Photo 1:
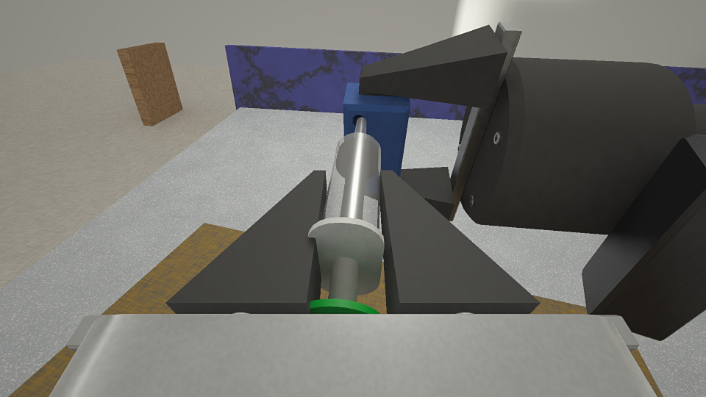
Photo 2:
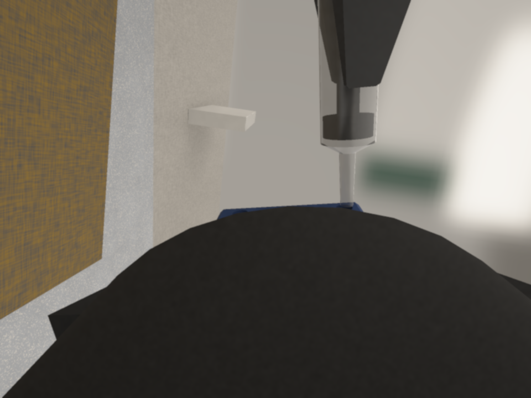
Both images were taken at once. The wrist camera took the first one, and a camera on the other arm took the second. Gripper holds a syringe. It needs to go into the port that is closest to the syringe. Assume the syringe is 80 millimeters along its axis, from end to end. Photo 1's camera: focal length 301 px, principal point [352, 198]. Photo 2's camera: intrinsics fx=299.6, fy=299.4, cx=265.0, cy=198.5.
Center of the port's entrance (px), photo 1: [358, 120]
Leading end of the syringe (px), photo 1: [361, 121]
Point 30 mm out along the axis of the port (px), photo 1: [352, 168]
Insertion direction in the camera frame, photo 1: [0.08, -0.71, 0.70]
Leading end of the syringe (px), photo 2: [346, 205]
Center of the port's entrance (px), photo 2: [344, 207]
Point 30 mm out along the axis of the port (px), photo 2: [345, 110]
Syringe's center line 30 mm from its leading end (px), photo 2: [347, 105]
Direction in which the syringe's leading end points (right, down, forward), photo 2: [0.08, 0.94, 0.33]
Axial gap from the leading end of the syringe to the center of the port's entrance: 1 mm
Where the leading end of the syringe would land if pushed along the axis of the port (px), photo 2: [346, 209]
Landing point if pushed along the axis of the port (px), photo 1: [361, 119]
